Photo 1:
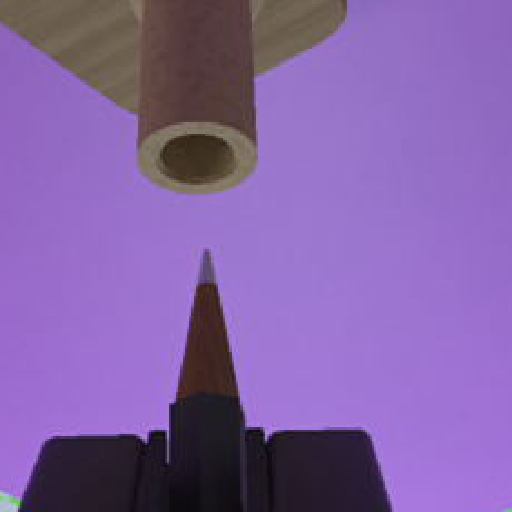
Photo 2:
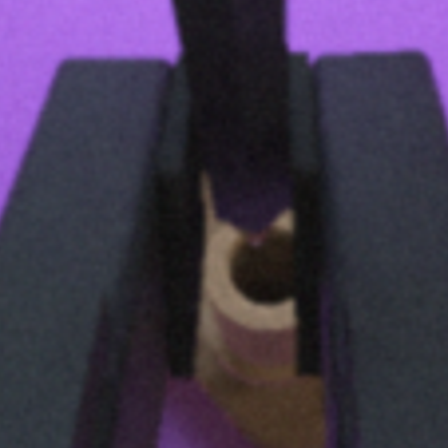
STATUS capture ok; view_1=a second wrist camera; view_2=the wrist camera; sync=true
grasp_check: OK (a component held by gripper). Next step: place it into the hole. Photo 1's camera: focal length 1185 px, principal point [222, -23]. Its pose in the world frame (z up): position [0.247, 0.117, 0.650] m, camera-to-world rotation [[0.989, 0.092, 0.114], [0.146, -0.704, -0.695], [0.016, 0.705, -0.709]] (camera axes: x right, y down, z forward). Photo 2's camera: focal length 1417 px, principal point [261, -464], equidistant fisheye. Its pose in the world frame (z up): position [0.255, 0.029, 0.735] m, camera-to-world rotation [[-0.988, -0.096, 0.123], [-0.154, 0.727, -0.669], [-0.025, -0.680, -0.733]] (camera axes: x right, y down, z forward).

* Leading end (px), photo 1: [206, 251]
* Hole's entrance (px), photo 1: [197, 159]
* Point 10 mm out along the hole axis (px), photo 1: [197, 221]
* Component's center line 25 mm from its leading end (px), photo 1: [208, 443]
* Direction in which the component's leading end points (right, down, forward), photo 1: [-0.02, -0.70, 0.71]
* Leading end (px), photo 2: [256, 241]
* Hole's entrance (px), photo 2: [268, 268]
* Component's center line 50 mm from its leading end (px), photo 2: [239, 101]
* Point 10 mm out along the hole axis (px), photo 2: [266, 249]
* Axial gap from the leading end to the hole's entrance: 15 mm
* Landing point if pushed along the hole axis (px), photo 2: [259, 269]
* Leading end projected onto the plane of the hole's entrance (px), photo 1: [205, 158]
